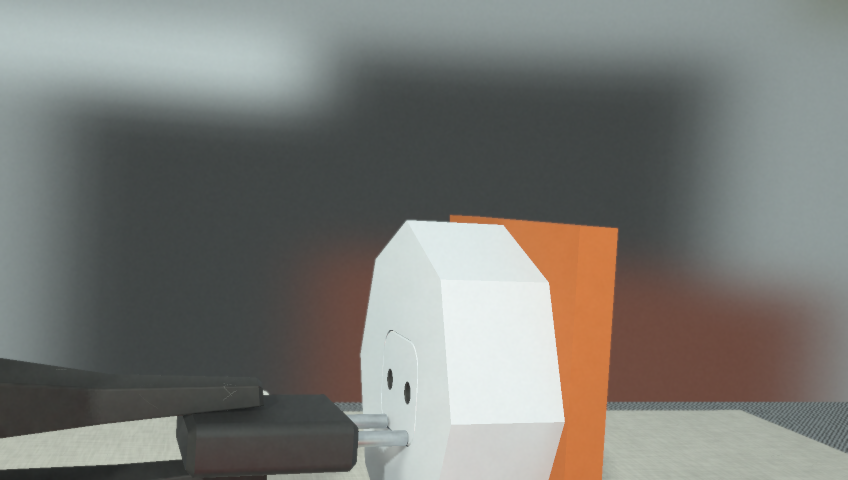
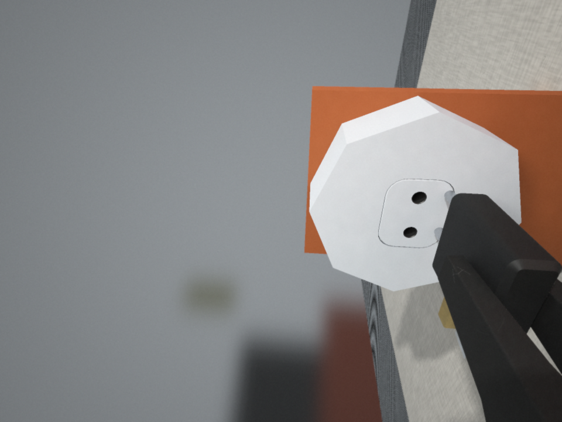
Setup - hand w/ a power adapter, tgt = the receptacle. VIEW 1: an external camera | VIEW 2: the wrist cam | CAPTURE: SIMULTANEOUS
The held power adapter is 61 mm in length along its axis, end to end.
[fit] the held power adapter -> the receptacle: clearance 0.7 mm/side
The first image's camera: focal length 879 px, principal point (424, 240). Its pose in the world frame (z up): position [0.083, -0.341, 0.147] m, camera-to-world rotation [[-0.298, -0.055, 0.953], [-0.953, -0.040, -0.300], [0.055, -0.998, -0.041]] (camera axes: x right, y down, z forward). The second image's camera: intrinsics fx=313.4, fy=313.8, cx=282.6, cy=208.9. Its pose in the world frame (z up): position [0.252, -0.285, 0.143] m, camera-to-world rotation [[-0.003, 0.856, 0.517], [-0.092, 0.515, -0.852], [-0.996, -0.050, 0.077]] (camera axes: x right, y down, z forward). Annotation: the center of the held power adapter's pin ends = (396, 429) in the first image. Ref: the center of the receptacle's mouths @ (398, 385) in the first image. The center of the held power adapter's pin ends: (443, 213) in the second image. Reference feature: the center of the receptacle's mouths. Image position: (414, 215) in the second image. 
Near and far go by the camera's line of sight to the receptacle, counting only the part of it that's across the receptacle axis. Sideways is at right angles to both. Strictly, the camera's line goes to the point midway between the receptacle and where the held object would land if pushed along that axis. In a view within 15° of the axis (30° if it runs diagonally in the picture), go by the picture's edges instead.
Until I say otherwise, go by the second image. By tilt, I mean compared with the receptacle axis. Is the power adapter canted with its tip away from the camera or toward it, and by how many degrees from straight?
Tip away from the camera, 3°
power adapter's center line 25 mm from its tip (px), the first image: (312, 431)
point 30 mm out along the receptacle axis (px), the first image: (297, 386)
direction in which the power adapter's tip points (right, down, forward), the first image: [0.94, 0.05, 0.34]
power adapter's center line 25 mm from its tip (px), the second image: (465, 244)
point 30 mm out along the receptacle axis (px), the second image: (435, 257)
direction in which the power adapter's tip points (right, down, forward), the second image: [0.10, -0.47, 0.87]
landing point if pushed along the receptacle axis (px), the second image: (443, 212)
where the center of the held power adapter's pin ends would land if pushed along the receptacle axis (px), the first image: (398, 429)

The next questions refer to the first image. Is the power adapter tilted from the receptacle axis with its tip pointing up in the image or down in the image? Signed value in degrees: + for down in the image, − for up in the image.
0

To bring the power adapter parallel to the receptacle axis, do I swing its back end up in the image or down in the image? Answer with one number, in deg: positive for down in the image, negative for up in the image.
0

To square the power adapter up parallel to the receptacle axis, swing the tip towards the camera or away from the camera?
towards

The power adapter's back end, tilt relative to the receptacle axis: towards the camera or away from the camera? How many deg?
3° towards
